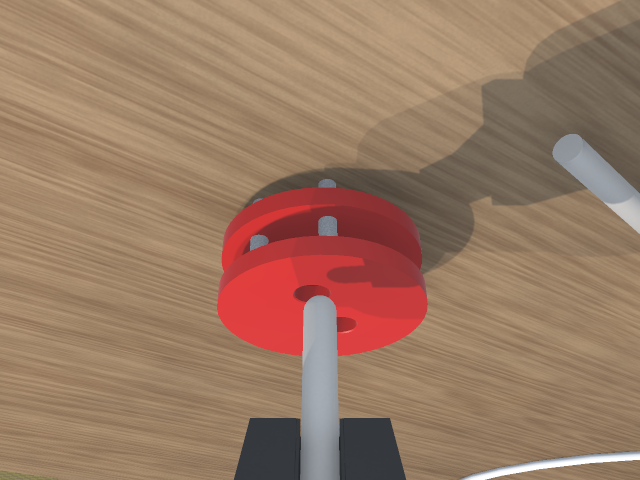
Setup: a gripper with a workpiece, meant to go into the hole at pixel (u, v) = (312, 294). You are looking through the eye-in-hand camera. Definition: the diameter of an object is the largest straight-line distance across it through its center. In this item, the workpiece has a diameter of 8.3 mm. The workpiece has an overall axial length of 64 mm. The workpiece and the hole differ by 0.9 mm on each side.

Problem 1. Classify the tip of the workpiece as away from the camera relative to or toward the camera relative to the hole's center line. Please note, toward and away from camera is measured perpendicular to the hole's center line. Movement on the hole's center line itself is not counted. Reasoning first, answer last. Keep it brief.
Leading end at (319, 298), hole at (312, 294)
Gap along the axis ≈ 7.1 mm
Pushed straight in, it lands at (319, 275)
Its miss has a component of 19.7 px toward the camera
Scale that way ≈ 1.92 px/mm
Offset = 19.7 / 1.92 = 10.3 mm
So: toward
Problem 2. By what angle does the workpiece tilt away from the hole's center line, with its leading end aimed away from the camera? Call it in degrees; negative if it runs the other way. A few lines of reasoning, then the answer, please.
If it were straight, the workpiece would be seen about 60° from end-on
It's seen about 54° from end-on
Its back end leans 60 - 54 = 6° toward the camera, so its leading end points away from the camera
So: 6
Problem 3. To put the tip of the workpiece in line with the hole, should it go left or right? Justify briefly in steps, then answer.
Leading end at (319, 298), hole at (312, 294)
Gap along the axis ≈ 7.1 mm
Pushed straight in, it lands at (319, 275)
Its miss has a component of 7.6 px right
Scale that way ≈ 3.73 px/mm
Offset = 7.6 / 3.73 = 2.0 mm
So: left
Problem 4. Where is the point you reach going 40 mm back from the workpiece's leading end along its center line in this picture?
(319, 450)
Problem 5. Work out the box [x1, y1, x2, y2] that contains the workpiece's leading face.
[312, 294, 327, 302]
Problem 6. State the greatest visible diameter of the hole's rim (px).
36 px
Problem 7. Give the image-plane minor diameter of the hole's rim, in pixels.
18 px
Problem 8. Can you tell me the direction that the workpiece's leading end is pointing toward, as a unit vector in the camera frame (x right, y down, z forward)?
[0.00, -0.75, 0.66]
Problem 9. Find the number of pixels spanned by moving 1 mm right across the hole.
3.6
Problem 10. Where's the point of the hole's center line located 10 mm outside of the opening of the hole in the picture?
(312, 327)
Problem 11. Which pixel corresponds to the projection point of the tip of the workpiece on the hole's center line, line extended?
(312, 317)
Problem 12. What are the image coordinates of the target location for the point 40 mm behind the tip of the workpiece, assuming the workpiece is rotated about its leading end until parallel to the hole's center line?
(321, 457)
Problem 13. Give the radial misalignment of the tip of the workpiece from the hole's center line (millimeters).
10.5 mm
